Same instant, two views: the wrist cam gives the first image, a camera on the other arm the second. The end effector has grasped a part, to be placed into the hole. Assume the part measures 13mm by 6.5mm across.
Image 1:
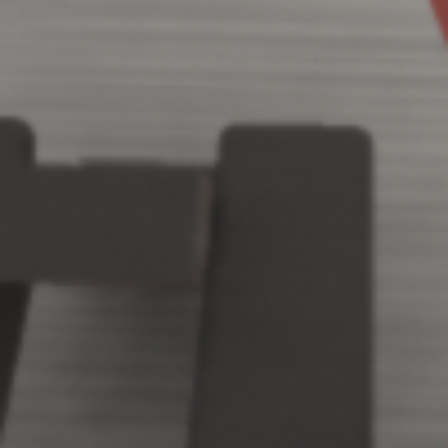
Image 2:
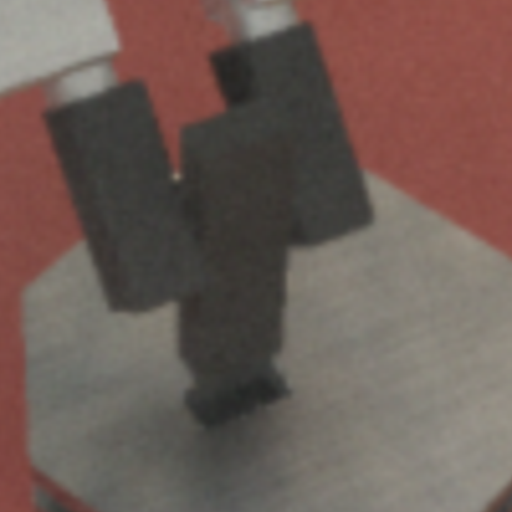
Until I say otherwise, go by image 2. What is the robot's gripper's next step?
Shift the part 1 mm right and 2 mm closer to the camera. Then guide it straight in.
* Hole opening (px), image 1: (160, 211)
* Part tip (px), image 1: (150, 245)
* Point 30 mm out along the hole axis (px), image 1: (126, 191)
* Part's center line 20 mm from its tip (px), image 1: (127, 236)
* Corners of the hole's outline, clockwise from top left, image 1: (81, 162), (244, 166), (239, 261), (74, 256)
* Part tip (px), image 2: (229, 353)
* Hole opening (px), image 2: (237, 391)
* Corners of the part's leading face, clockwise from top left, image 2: (176, 353), (259, 320), (282, 353), (198, 386)
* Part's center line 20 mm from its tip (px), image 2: (233, 258)
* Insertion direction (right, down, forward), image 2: [-0.06, 0.64, 0.77]
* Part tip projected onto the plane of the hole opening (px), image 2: (228, 376)
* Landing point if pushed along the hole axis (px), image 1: (156, 246)
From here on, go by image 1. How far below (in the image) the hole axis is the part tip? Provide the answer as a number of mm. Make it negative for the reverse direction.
3
